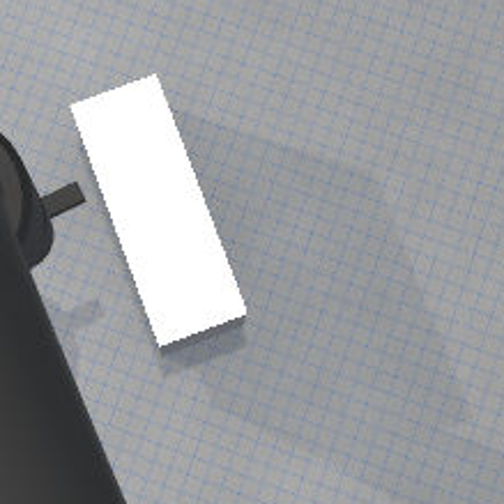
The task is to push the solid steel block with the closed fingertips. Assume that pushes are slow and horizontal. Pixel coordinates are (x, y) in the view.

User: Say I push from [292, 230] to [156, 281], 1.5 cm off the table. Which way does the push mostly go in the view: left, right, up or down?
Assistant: left

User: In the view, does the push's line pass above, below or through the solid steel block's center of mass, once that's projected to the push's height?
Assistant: Below it

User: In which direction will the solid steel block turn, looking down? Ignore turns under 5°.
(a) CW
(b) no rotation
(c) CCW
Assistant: a
